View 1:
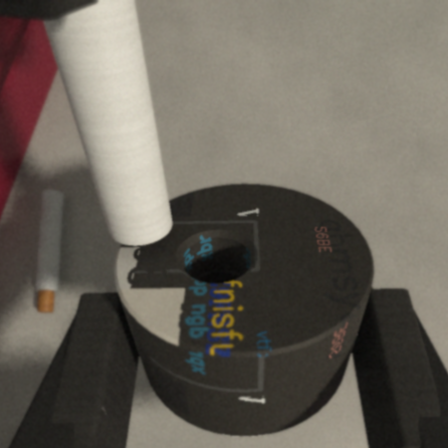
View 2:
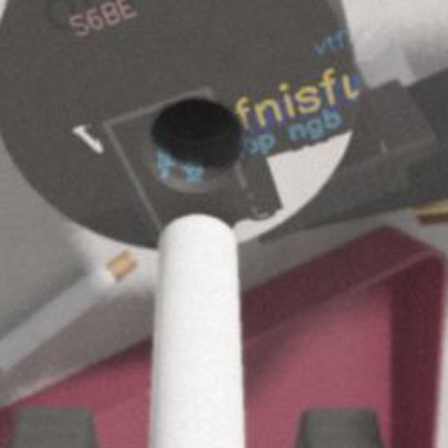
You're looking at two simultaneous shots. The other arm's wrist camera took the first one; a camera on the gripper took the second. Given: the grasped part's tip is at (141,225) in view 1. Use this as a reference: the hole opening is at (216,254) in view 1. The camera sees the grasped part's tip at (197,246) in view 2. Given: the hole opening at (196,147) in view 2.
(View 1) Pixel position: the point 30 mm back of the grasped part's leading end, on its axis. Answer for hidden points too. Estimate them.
(100,55)
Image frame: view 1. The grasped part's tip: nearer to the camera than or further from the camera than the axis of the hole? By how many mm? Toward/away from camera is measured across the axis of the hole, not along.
further, 8.3 mm
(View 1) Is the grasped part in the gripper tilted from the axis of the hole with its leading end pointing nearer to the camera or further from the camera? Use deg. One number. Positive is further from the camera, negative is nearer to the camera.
0
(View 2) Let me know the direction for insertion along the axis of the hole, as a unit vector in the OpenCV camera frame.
[0.00, -0.82, 0.58]
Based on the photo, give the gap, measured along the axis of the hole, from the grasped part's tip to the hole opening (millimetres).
3.2 mm
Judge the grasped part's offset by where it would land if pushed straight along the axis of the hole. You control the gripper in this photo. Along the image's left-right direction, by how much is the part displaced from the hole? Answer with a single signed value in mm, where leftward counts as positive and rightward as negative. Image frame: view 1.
+13.6 mm
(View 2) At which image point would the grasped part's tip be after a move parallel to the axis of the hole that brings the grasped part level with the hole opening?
(197,232)
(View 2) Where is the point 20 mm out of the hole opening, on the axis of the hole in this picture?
(195,242)
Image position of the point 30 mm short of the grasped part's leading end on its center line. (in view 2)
(196,399)
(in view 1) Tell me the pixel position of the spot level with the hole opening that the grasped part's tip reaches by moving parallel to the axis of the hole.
(144,238)
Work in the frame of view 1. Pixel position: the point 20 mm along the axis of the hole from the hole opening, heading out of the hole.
(209,158)
